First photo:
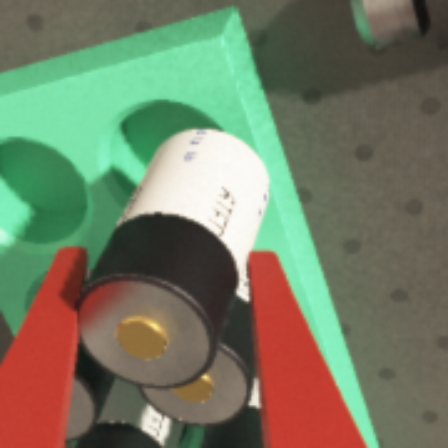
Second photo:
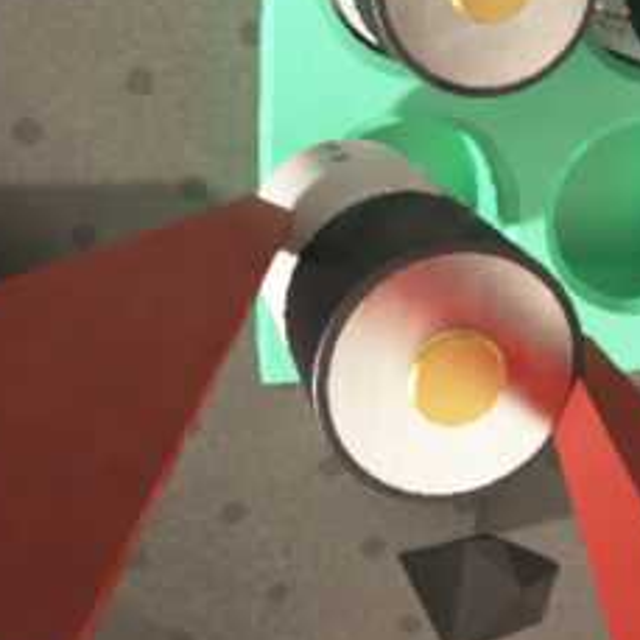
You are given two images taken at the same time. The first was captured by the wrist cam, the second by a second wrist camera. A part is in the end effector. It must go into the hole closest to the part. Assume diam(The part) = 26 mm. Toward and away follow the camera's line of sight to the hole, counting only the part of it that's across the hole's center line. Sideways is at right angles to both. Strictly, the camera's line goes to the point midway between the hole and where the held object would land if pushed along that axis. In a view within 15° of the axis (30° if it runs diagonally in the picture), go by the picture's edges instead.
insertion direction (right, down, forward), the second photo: [-0.19, -0.26, 0.95]
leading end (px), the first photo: (209, 182)
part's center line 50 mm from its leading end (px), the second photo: (454, 376)
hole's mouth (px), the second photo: (413, 217)
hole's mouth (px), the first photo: (167, 166)

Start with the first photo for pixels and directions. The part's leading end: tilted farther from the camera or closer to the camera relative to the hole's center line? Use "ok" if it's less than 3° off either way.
closer

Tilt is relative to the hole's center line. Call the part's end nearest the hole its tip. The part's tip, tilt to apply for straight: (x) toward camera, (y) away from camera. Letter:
y
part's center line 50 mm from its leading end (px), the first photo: (142, 335)
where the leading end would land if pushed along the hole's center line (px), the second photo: (335, 210)
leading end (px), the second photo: (344, 231)

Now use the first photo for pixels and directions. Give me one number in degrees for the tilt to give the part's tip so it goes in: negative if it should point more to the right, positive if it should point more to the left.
+2°

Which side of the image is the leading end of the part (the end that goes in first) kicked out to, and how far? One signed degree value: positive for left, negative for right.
-2°
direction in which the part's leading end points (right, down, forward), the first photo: [0.28, -0.58, 0.76]
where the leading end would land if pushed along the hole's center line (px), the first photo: (217, 159)

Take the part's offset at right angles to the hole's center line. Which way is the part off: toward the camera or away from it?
Toward the camera, 6.5 mm.

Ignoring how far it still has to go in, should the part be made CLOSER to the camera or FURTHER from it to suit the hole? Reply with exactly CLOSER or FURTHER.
FURTHER
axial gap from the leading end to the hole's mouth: 10.3 mm
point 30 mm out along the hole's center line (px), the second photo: (462, 288)
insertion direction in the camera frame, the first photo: [0.23, -0.54, 0.81]

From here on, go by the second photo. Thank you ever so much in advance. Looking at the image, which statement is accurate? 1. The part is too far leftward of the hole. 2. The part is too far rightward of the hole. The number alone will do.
1

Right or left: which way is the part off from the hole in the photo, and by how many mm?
Left, 9.4 mm
